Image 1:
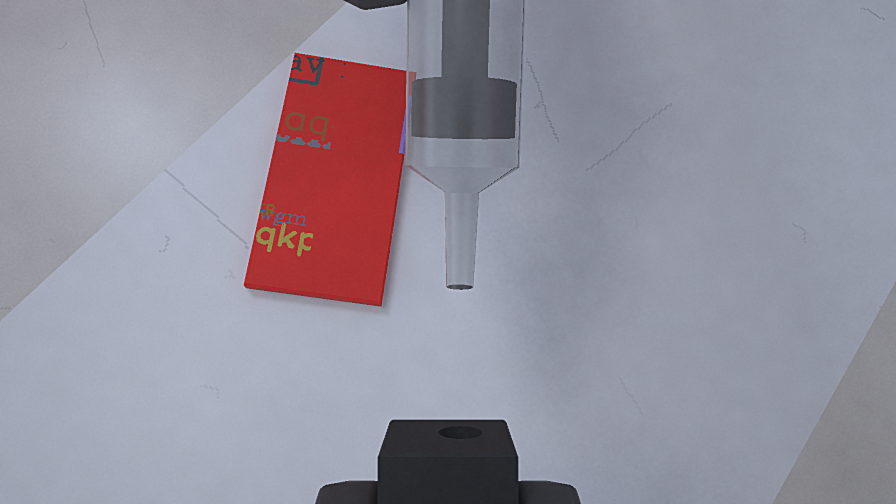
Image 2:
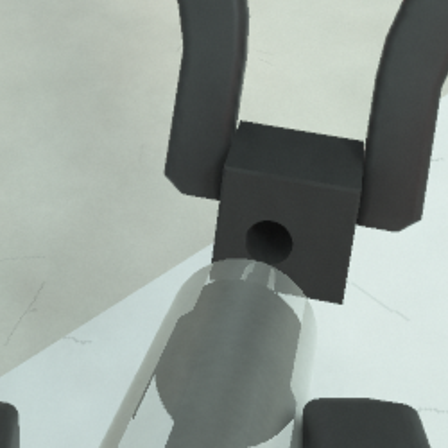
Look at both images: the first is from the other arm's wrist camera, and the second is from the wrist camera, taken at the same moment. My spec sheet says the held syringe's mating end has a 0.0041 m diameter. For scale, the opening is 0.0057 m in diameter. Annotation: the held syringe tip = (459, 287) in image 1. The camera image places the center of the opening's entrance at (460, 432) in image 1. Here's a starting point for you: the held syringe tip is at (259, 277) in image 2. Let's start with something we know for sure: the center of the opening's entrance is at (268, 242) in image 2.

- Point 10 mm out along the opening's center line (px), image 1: (460, 354)
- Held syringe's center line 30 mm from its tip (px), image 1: (465, 25)
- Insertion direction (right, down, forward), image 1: [0.00, 1.00, 0.00]
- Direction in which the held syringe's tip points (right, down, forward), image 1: [-0.02, 0.99, 0.14]
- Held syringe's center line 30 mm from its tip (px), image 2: (216, 413)
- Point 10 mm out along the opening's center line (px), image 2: (259, 283)
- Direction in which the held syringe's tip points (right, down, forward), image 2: [0.18, -0.09, 0.98]
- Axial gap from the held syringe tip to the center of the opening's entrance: 18.9 mm
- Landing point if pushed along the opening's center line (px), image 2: (276, 200)
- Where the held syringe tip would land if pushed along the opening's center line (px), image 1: (459, 445)
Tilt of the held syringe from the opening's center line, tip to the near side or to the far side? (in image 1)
Far side
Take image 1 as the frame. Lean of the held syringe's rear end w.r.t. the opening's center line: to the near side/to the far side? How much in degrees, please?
Near side, 8.1°
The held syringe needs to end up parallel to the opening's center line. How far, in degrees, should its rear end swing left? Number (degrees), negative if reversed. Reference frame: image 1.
1.3
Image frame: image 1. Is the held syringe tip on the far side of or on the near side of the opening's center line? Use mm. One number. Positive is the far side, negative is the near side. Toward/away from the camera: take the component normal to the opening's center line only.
-5.5
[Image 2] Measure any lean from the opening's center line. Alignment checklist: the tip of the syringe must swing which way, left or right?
left
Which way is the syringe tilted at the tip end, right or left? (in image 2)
Right
